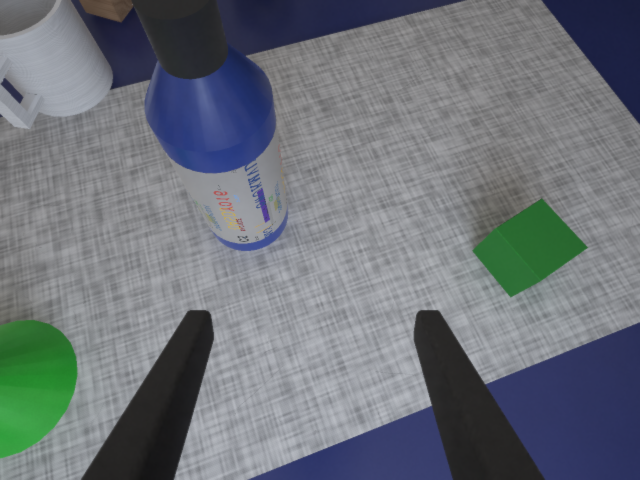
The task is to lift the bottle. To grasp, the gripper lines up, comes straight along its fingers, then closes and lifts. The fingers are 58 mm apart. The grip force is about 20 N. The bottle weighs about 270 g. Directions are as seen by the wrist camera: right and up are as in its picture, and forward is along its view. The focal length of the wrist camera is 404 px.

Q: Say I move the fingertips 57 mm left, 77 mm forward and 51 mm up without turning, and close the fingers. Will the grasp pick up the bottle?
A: No.

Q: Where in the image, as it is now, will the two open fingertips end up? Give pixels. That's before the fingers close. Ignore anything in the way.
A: (137, 184) and (259, 185)
